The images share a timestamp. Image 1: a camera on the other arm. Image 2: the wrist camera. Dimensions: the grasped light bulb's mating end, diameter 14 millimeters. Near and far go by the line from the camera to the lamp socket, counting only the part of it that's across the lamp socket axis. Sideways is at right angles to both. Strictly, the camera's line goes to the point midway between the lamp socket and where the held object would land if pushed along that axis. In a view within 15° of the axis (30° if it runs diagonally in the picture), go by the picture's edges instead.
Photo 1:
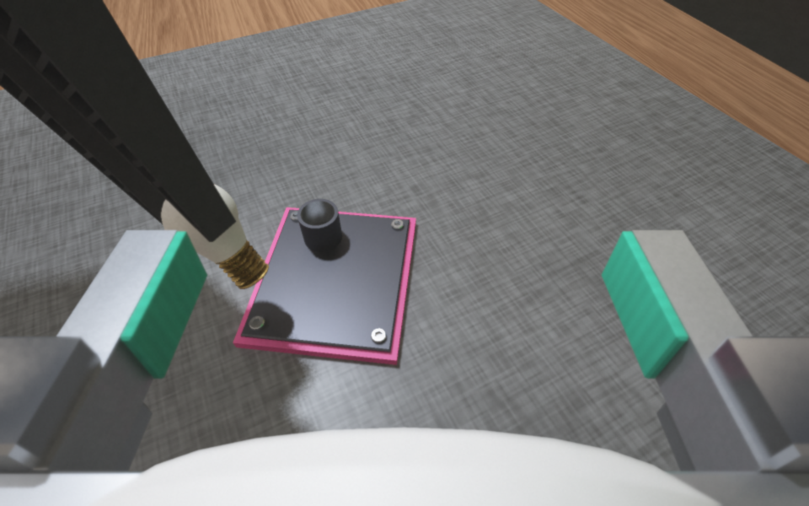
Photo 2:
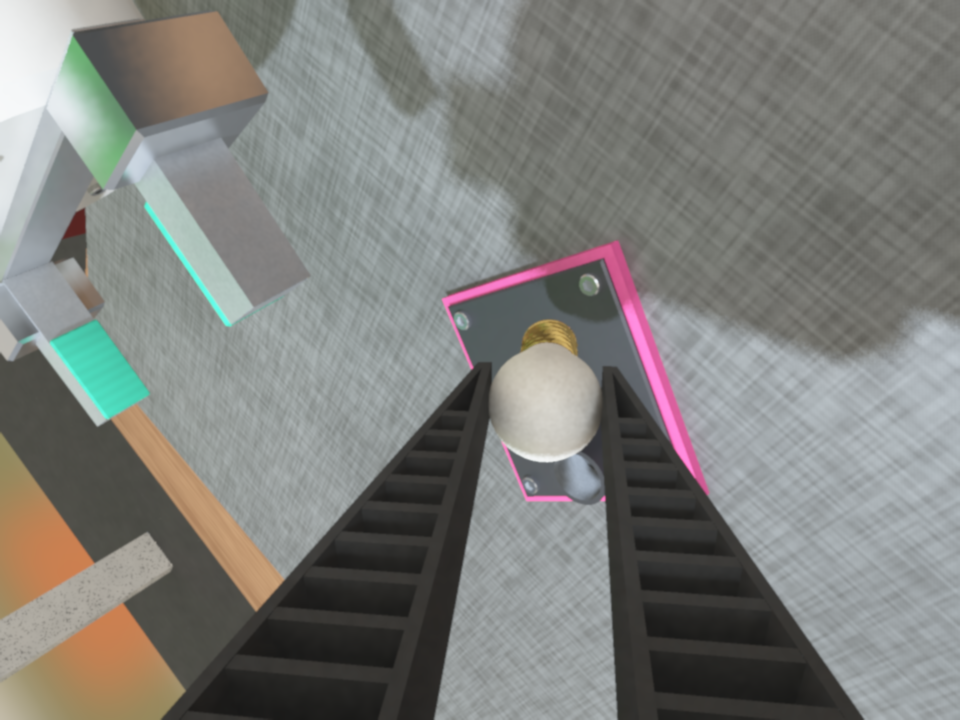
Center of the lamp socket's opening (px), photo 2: (576,476)

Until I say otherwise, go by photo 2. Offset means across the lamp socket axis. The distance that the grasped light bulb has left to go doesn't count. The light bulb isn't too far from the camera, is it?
No, it isn't.

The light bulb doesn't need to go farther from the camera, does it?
Yes, it does.
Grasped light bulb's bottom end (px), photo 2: (549,343)
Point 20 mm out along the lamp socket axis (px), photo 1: (309,179)
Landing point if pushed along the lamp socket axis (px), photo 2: (562,334)
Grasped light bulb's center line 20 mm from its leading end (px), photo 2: (546,382)
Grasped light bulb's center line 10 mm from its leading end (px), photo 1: (237,257)
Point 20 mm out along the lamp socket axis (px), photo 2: (537,516)
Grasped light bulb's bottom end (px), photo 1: (254,277)
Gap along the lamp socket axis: 6 mm
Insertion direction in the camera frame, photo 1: [0.00, 0.62, 0.78]
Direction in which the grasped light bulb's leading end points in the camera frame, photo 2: [0.12, -0.46, 0.88]

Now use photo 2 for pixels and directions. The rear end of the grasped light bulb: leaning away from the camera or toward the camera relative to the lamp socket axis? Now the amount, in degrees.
21 deg toward
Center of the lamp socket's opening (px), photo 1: (317,213)
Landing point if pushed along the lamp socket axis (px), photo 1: (258,286)

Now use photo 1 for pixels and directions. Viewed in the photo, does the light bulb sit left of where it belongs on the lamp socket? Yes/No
Yes
